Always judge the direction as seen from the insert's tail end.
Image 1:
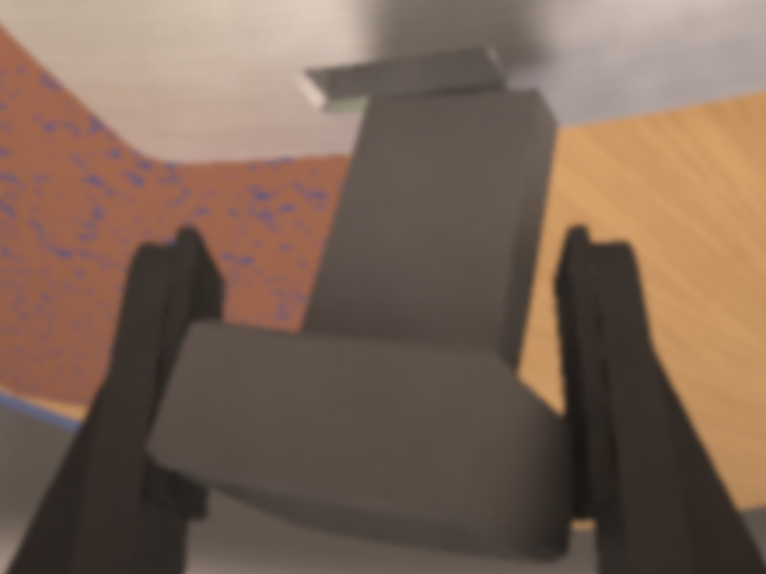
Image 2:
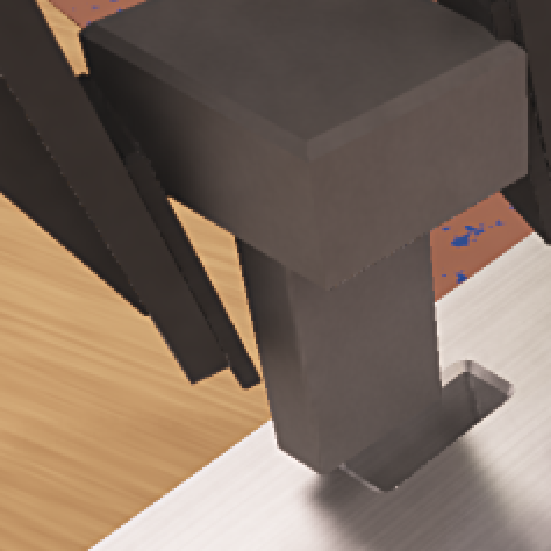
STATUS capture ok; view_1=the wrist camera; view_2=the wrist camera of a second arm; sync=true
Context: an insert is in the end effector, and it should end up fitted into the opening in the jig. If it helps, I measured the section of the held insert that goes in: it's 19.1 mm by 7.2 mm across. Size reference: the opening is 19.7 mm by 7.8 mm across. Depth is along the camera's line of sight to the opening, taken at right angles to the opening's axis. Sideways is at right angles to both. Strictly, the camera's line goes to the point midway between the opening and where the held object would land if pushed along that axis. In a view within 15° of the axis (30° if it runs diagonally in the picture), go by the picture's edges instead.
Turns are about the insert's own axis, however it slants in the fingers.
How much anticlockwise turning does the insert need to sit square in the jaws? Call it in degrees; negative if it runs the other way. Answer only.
-22
